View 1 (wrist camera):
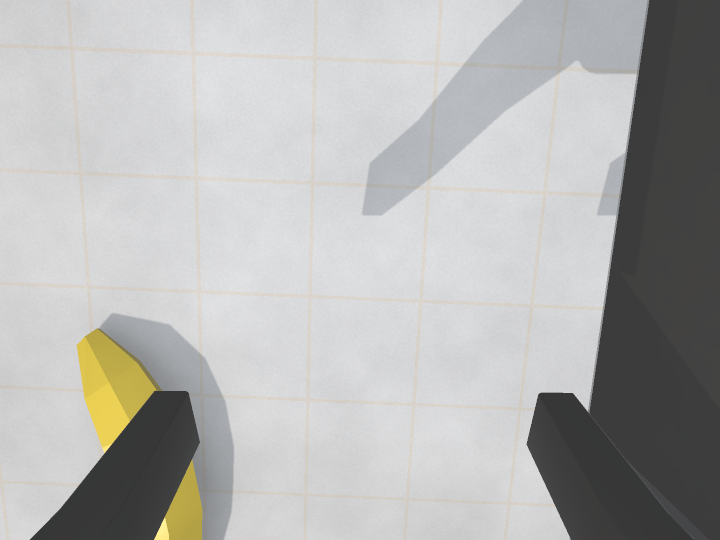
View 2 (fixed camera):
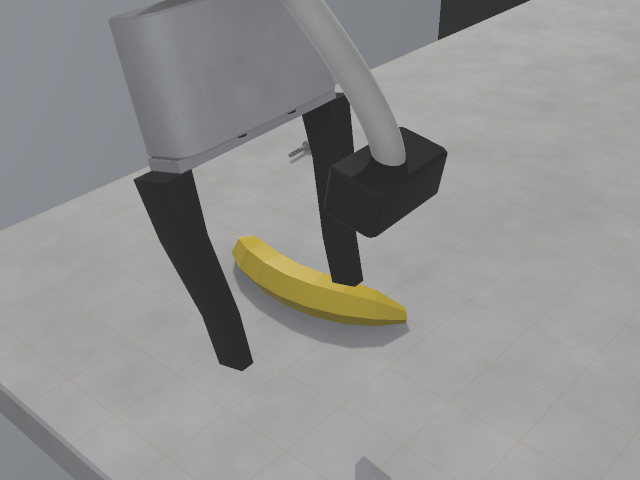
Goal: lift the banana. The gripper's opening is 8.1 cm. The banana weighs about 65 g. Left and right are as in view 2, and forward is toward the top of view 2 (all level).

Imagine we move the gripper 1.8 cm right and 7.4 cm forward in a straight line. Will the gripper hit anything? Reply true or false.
false
